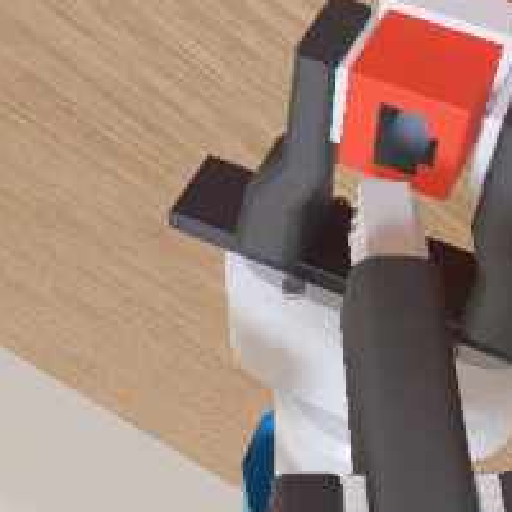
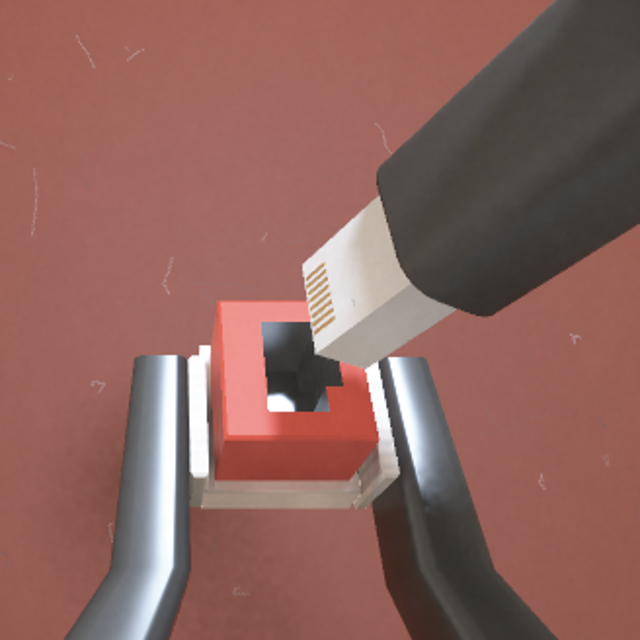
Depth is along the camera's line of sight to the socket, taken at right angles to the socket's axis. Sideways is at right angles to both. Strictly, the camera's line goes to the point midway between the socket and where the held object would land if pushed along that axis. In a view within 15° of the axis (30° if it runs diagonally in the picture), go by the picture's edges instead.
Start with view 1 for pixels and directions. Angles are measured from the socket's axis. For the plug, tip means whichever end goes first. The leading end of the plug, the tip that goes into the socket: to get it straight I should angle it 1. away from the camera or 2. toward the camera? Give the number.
2
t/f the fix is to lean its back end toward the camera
false
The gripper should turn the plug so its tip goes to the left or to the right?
So the tip goes to the right.
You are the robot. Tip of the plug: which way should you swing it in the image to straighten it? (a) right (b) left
a
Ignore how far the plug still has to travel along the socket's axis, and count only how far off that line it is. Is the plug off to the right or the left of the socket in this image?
The right
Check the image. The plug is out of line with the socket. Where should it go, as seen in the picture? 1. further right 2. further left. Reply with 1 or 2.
2
